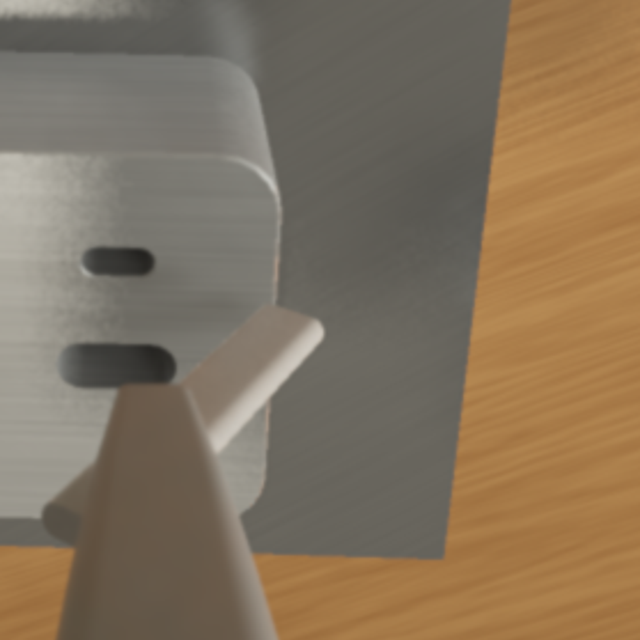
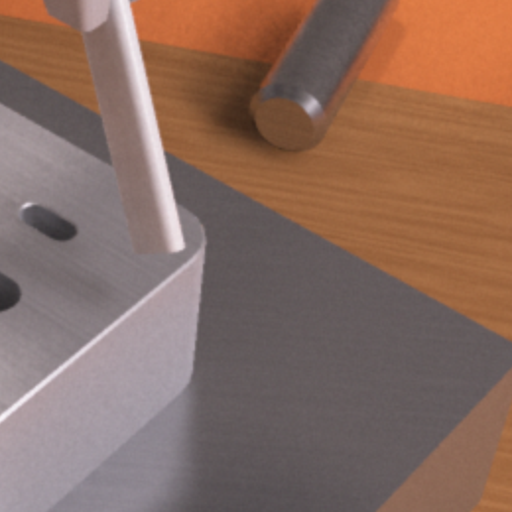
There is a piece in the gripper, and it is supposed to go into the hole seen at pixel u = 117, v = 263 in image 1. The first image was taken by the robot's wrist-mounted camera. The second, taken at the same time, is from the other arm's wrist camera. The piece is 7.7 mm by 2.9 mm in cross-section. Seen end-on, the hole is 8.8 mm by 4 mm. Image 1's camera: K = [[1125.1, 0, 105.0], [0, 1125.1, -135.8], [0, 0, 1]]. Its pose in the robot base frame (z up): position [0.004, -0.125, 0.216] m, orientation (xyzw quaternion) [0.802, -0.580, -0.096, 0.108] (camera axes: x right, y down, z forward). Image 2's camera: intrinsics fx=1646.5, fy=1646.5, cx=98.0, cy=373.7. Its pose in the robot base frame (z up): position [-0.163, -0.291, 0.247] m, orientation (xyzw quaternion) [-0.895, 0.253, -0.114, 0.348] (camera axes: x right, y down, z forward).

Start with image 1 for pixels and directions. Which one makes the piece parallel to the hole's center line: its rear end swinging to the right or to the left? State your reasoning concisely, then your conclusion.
Tip at (290, 323)
20 mm back along its center line: (212, 401)
If it were straight, that would be at (317, 463)
The difference has a component of 99.2 px to the left
At about 10.32 px/mm, that's 99.2 / 10.32 = 9.6 mm
Its rear end leans asin(9.6 / 20) = 29° that way, so its tip points to the right
Final answer: Right

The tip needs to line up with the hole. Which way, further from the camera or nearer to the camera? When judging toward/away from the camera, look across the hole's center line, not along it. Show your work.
Image 1: tip at (290, 323), hole at (117, 263)
Image 2: tip at (158, 249), hole at (47, 221)
Let g be the gap along the axis, d the offset away from image 1's camera, and s the offset to the right in image 1
s ≈ 19.5 mm
In image 1 it looks 5.8 mm out along the axis: 0.59 g + 0.8 d - 0.09 s = 5.8
In image 2 it looks -3.4 mm out along the axis: 0.75 g - 0.54 d - 0.38 s = -3.4
Solving: g = 7.9 mm, d = 3.6 mm
Final answer: Nearer

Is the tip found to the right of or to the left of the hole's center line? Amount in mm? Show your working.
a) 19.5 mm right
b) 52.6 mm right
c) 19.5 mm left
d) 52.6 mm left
Tip at (290, 323), hole at (117, 263)
Gap along the axis ≈ 8.1 mm
Pushed straight in, it lands at (282, 277)
Its miss has a component of 162.5 px to the right
Scale that way ≈ 8.33 px/mm
Offset = 162.5 / 8.33 = 19.5 mm
Final answer: a

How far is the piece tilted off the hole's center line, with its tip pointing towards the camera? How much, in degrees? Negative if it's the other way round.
-17
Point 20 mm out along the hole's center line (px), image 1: (114, 383)
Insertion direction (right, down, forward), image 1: [0.03, -0.28, 0.96]
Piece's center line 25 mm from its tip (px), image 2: (113, 52)
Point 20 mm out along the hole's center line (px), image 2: (48, 102)
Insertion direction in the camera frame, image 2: [-0.03, 0.68, 0.73]
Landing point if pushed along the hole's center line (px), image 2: (155, 296)

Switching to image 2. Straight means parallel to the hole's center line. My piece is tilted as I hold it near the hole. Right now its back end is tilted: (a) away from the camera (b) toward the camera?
a

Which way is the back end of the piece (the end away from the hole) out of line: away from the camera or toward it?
Away from the camera

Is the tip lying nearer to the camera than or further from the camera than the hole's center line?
Nearer

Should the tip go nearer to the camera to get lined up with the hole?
No

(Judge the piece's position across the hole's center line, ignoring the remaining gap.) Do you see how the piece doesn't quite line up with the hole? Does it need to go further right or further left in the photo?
It needs to go further left.
